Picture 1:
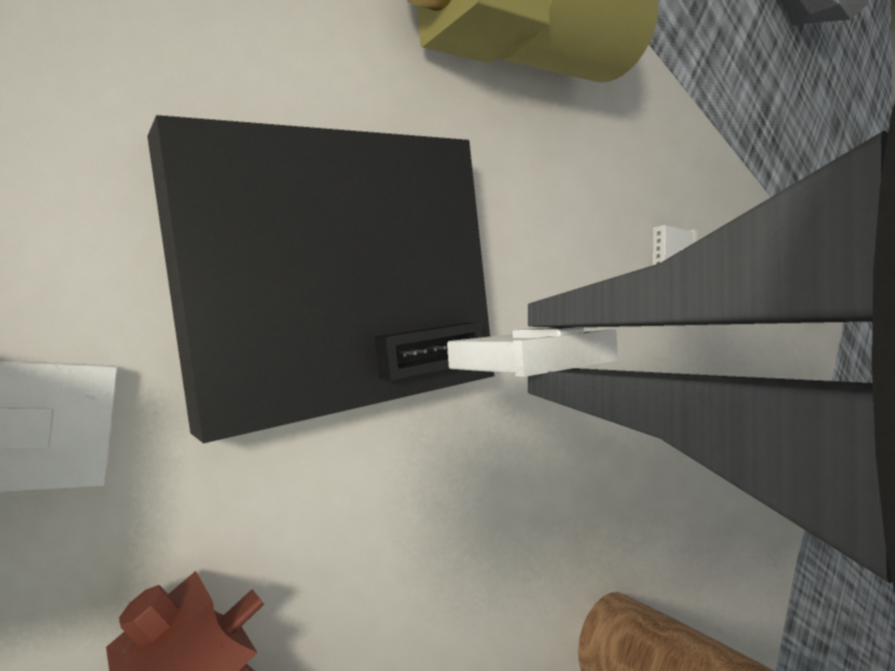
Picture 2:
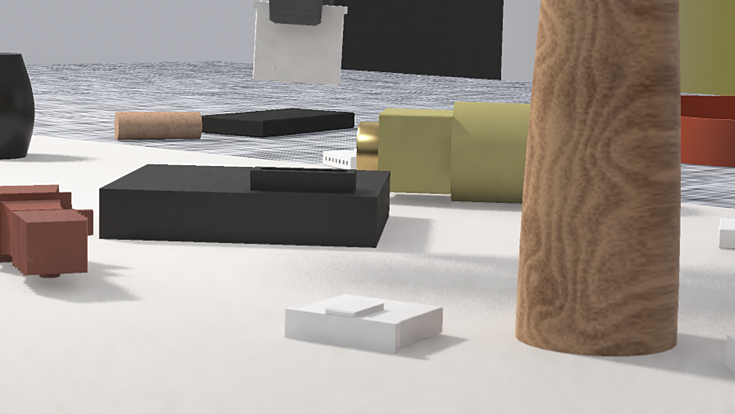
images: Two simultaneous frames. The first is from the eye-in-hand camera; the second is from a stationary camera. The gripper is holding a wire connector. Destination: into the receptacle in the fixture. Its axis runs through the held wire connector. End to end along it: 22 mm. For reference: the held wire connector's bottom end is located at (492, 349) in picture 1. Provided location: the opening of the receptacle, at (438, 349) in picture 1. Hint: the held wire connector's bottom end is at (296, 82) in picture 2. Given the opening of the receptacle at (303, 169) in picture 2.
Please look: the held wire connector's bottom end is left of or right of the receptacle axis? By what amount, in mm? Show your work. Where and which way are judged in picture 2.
Leading end at (296, 82), receptacle at (303, 169)
Gap along the axis ≈ 24.4 mm
Pushed straight in, it lands at (295, 169)
Its miss has a component of 8.8 px left
Scale that way ≈ 3.56 px/mm
Offset = 8.8 / 3.56 = 2.5 mm
=> Left, 2.5 mm
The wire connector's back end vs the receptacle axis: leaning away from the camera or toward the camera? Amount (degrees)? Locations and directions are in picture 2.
0°
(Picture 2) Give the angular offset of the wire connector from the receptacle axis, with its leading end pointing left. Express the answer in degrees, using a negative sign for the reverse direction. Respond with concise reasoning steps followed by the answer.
Leading end at (296, 82)
10 mm back along its center line: (298, 46)
If it were straight, that would be at (297, 46)
The difference has a component of 1.4 px right
At about 3.59 px/mm, that's 1.4 / 3.59 = 0.4 mm
Its back end leans asin(0.4 / 10) = 2° that way, so its leading end points left
=> 2
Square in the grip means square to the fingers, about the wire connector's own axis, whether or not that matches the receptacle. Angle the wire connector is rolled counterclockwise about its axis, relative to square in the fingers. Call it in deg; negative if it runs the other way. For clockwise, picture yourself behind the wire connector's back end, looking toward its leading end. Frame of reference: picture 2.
5
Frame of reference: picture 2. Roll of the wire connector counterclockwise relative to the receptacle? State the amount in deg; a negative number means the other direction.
-3
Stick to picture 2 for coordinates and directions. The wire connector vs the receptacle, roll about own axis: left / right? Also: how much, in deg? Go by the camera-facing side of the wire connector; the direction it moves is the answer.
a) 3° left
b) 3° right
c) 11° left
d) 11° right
a
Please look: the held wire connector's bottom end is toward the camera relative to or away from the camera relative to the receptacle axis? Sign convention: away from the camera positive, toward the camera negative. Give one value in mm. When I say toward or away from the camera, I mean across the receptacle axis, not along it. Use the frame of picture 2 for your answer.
1.2
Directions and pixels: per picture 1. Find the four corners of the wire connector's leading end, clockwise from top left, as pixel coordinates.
(446, 341), (531, 332), (533, 356), (448, 369)
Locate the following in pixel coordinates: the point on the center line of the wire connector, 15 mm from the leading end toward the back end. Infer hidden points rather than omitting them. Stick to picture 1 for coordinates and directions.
(545, 350)
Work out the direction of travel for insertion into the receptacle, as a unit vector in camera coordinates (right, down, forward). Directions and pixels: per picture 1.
[-0.57, 0.01, 0.82]
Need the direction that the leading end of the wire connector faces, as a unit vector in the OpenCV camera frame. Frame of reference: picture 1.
[-0.60, 0.01, 0.80]
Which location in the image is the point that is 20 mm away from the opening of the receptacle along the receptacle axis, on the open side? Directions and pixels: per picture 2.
(305, 98)
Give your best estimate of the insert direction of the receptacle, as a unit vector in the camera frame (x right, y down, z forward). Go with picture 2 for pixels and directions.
[-0.02, 0.99, 0.14]
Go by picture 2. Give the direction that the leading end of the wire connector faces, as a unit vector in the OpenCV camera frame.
[-0.06, 0.99, 0.14]
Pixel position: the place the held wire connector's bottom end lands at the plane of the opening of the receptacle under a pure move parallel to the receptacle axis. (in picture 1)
(429, 347)
